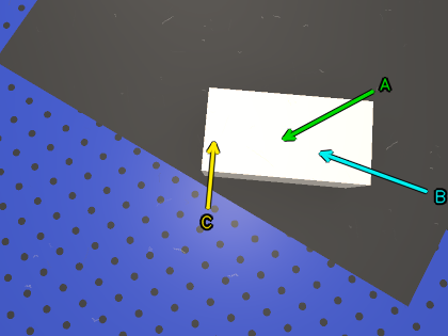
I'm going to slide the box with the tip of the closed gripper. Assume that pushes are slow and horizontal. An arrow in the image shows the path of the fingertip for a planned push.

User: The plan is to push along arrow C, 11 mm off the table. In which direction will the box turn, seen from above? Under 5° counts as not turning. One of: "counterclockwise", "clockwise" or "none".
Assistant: clockwise
